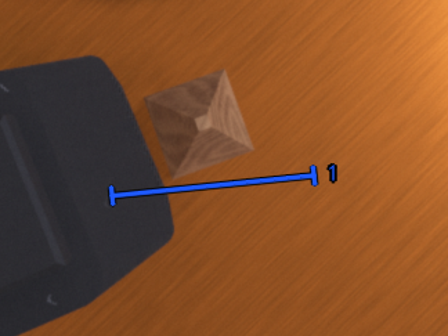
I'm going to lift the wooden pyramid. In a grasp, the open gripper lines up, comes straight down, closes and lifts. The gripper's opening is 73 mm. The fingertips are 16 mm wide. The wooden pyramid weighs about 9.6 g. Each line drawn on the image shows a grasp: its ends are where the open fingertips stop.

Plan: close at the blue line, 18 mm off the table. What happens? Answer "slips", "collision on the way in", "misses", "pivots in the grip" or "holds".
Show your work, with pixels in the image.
Open fingertips: (112, 195) and (313, 175)
Way in: clear.
Between the pads: nothing. They close 3 mm to the side of it.
Answer: misses
